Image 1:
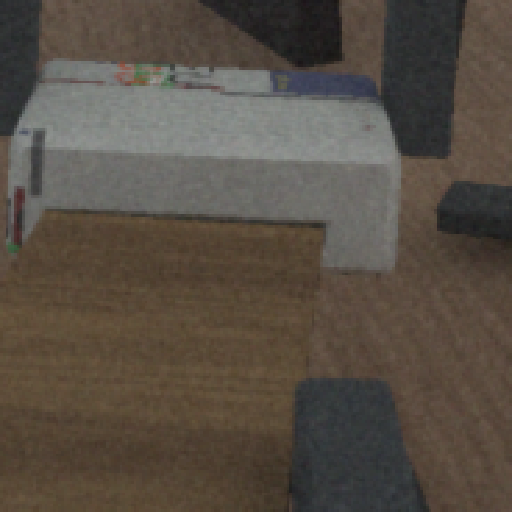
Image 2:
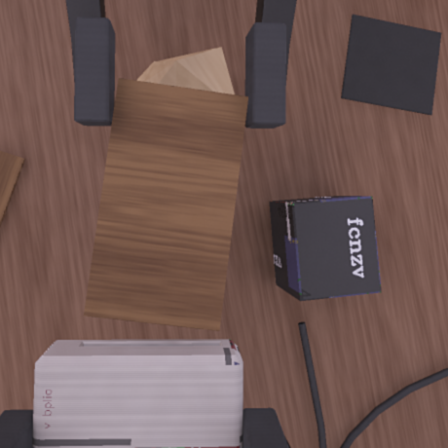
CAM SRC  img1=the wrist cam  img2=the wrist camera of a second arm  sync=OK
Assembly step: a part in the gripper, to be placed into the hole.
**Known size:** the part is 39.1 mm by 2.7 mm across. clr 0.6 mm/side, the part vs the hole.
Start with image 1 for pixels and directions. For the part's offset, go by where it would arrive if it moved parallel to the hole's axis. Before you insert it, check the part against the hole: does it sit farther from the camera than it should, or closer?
Closer
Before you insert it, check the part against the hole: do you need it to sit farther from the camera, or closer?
Farther
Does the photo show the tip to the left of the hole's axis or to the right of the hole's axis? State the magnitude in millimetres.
0.4 mm left
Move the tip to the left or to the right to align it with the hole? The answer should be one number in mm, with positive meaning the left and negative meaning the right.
-0.4
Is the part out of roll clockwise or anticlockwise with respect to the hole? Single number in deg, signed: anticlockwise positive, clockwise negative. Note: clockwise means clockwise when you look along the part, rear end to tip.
2
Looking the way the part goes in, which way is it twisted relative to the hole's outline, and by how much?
Counterclockwise, 2°
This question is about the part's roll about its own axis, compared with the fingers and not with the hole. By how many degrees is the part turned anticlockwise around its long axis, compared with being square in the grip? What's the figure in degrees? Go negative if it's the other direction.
0
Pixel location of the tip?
(182, 228)
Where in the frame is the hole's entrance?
(184, 231)
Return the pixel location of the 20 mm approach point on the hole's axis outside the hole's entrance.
(180, 297)
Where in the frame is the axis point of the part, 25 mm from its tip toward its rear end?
(150, 314)
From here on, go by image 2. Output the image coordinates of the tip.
(152, 322)
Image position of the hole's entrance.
(151, 343)
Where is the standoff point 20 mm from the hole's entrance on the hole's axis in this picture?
(152, 274)
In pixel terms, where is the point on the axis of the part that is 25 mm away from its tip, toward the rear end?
(163, 235)
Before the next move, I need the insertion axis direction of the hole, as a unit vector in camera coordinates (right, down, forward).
[-0.01, 1.00, -0.08]
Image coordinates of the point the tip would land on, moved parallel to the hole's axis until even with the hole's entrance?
(151, 346)
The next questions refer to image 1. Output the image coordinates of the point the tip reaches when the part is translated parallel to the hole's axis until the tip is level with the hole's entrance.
(184, 208)
